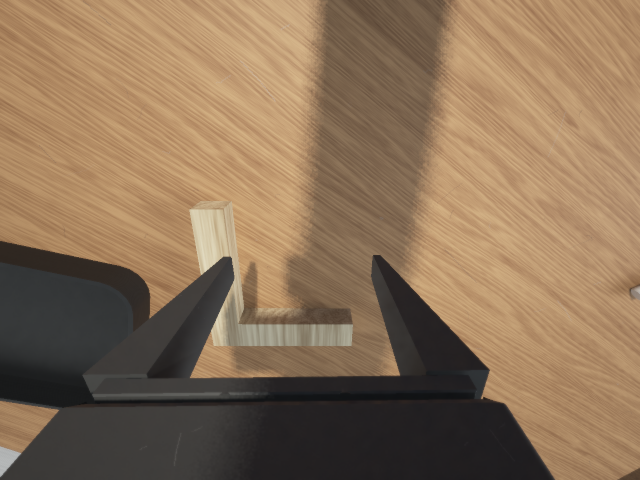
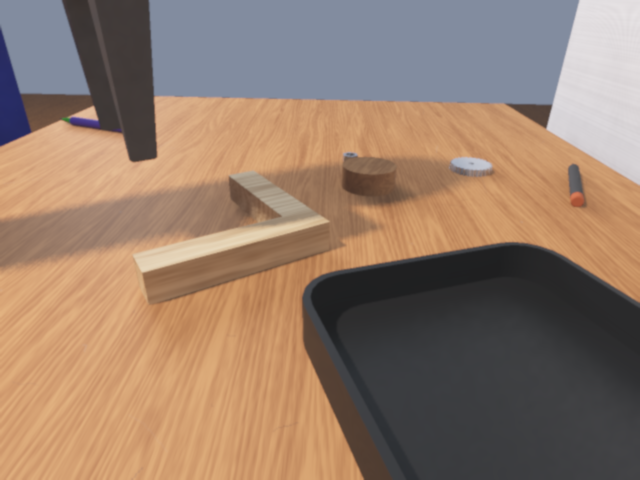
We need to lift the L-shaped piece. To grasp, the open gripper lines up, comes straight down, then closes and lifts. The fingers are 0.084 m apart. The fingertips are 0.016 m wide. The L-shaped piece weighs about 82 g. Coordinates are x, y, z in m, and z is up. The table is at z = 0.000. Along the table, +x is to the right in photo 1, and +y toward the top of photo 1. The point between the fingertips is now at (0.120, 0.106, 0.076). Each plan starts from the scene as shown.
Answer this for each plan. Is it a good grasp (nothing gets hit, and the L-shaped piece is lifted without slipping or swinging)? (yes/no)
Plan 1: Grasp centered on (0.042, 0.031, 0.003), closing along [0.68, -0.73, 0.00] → no
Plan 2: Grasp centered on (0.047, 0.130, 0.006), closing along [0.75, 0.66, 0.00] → no
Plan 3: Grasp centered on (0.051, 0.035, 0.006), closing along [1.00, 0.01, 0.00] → yes
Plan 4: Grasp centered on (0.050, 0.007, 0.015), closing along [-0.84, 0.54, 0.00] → no
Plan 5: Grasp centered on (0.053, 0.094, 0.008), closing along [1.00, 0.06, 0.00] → yes
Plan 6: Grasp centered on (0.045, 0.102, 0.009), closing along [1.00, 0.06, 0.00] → yes
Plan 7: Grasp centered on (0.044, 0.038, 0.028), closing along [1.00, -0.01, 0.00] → no
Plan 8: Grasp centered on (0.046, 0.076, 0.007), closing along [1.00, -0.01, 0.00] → yes
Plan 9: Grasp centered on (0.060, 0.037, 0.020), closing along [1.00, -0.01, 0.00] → yes
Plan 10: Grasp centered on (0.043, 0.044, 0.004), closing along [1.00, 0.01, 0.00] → yes
